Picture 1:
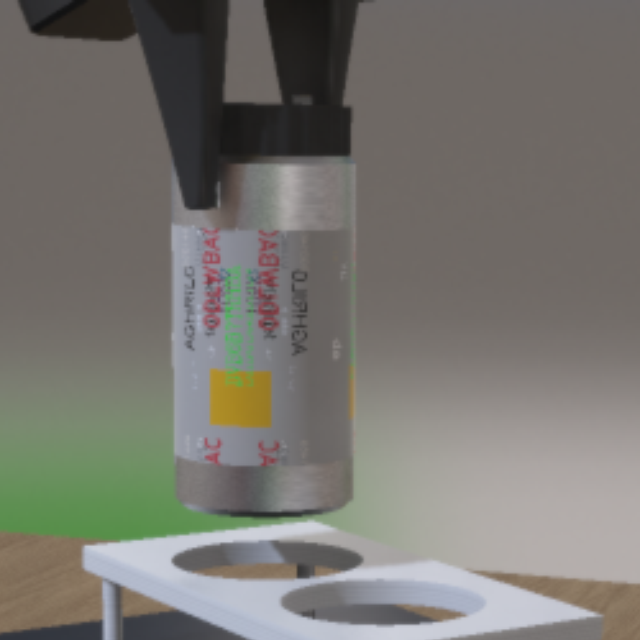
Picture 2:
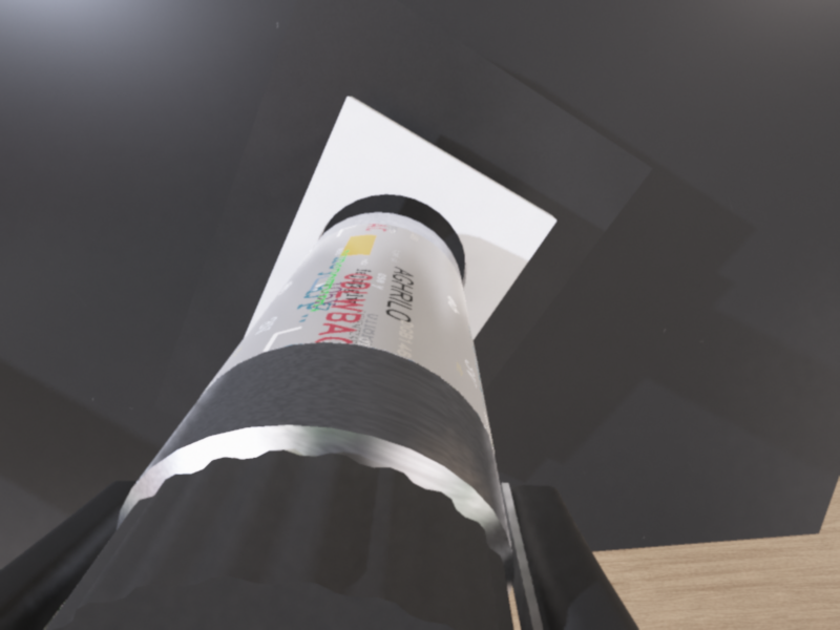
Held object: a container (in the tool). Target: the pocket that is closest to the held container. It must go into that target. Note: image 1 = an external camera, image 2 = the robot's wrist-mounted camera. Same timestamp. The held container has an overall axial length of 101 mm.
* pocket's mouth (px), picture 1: (267, 559)
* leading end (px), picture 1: (264, 503)
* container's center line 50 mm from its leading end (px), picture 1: (264, 309)
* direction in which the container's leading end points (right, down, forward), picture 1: [-0.03, 0.98, 0.22]
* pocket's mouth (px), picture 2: (390, 271)
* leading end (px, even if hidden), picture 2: (383, 288)
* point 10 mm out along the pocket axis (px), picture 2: (387, 283)
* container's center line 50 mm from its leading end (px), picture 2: (360, 390)
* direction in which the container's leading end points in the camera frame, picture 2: [0.01, -0.44, 0.90]
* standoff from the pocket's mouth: 15.1 mm
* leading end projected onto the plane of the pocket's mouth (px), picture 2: (387, 270)
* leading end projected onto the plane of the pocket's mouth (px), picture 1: (265, 559)
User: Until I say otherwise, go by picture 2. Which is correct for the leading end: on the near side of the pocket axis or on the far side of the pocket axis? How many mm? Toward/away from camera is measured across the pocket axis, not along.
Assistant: near side, 0.1 mm
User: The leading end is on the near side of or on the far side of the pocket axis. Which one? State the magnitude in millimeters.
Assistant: near side, 0.1 mm
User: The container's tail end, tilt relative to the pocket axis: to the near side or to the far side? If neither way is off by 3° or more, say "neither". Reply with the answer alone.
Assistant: neither
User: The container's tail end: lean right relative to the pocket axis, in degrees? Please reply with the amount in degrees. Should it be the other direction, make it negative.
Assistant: 0
